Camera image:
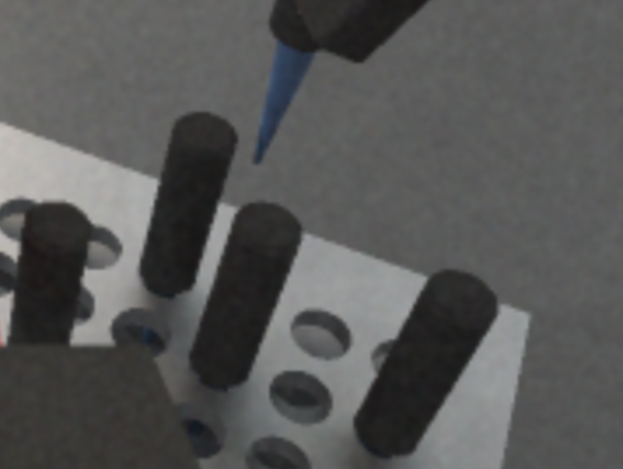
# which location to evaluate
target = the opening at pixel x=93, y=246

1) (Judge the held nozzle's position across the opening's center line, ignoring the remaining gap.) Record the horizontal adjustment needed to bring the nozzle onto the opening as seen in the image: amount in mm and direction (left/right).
21.7 mm left

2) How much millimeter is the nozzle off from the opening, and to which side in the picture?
21.7 mm to the right

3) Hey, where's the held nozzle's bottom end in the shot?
[256, 161]

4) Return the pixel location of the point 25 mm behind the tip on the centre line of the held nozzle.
[297, 43]

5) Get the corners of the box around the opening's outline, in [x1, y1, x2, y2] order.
[65, 224, 121, 269]

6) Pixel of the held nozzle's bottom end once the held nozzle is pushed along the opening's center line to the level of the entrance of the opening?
[225, 257]
